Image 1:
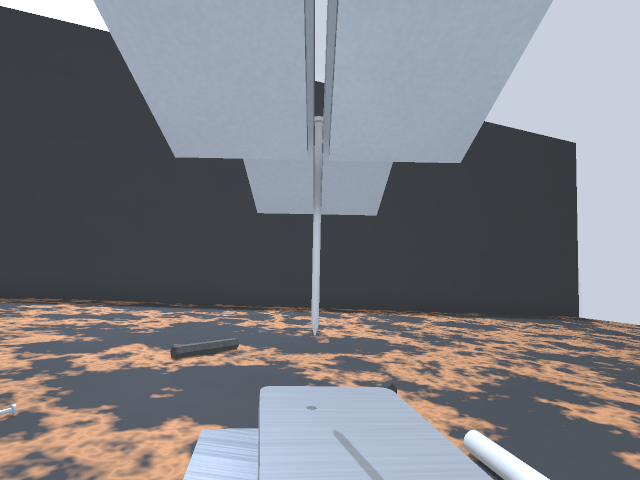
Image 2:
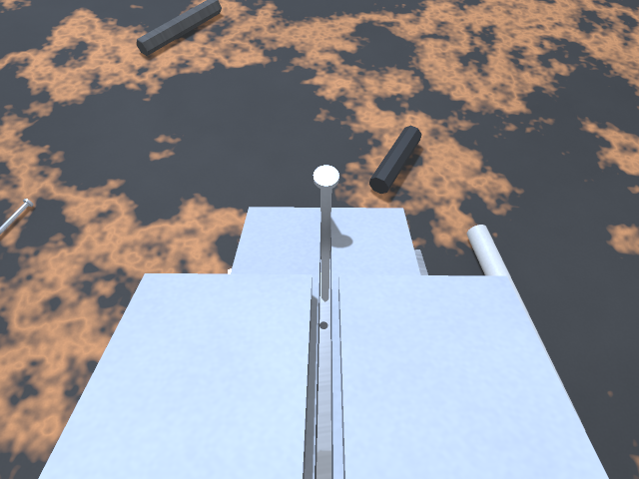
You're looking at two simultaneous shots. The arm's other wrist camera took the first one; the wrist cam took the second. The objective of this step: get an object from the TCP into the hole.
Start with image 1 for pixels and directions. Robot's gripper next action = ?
Swing the object's upper end 2° right and 4° away from the camera, pivoting on its tip. Shift the object 1 mm away from the camera. Then push it straight in.
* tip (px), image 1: [314, 335]
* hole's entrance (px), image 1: [311, 407]
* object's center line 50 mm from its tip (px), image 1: [318, 140]
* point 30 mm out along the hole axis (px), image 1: [319, 286]
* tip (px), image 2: [325, 301]
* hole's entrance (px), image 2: [323, 325]
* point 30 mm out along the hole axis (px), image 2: [329, 277]
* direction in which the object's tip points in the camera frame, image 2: [0.00, 0.49, 0.87]
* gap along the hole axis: 18 mm
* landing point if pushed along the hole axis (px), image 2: [322, 327]
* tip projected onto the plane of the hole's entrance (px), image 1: [310, 408]

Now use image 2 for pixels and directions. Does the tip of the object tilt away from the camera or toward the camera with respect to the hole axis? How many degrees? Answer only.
away, 5°

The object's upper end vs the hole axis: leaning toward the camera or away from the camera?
toward

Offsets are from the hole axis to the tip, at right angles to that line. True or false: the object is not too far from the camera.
True
